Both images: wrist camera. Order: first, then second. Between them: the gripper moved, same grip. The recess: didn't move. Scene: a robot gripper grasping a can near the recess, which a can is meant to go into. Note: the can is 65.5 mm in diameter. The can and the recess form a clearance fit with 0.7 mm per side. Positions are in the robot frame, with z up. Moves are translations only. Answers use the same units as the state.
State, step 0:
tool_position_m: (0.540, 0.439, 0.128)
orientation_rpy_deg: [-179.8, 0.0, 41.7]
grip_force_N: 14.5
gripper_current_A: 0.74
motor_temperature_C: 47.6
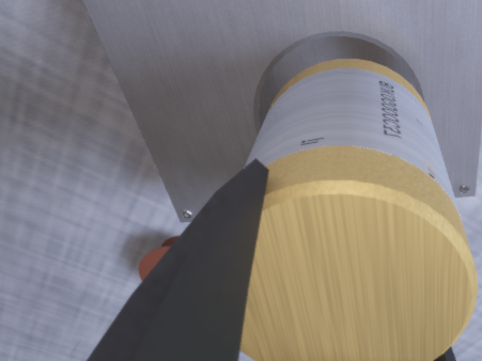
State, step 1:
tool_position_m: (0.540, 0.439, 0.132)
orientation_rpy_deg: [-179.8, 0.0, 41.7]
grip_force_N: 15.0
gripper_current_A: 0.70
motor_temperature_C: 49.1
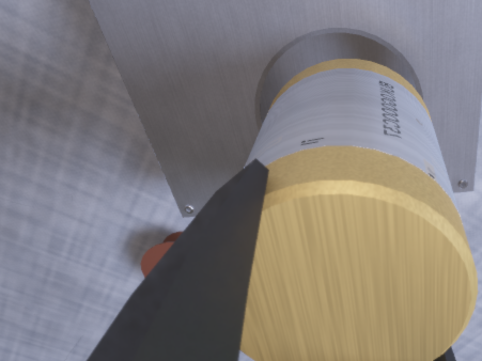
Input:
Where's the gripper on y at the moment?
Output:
0.439
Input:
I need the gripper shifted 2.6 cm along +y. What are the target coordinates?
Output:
(0.540, 0.465, 0.132)
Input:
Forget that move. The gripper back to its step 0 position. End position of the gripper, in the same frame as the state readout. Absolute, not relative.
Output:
(0.540, 0.439, 0.128)
